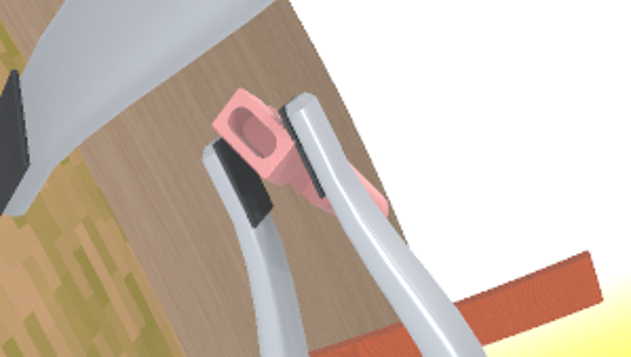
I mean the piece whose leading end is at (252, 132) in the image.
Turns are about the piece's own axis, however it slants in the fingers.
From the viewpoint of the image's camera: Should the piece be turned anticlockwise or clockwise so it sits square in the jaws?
clockwise
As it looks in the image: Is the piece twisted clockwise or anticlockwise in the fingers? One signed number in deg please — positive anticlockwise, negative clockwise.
28
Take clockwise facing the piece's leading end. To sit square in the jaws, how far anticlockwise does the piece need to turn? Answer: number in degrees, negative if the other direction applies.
-28
